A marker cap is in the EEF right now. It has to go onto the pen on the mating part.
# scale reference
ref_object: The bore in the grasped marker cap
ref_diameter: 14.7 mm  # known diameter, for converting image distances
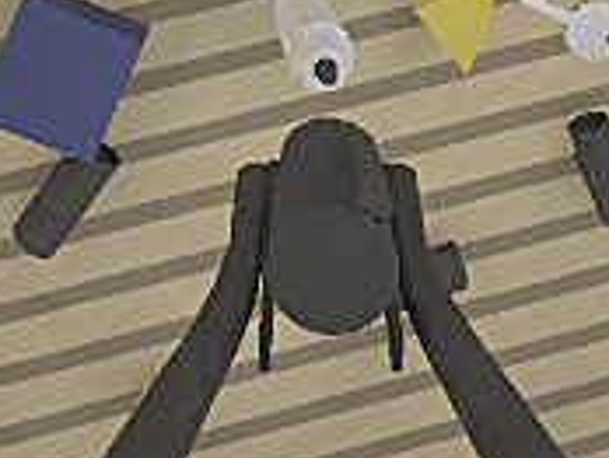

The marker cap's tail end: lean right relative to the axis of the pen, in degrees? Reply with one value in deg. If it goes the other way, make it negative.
-3
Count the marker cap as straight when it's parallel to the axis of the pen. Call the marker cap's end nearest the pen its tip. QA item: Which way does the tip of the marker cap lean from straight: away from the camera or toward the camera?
The tip leans 6° away from the camera.
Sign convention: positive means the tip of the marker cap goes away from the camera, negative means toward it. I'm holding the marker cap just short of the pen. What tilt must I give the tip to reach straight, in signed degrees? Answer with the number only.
-6
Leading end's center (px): [325, 161]
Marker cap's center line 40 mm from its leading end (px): [331, 249]
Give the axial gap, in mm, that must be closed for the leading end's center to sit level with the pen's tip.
Unclear at this size: probably 43 to 64 mm. A closer look would help.
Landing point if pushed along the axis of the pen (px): [301, 81]
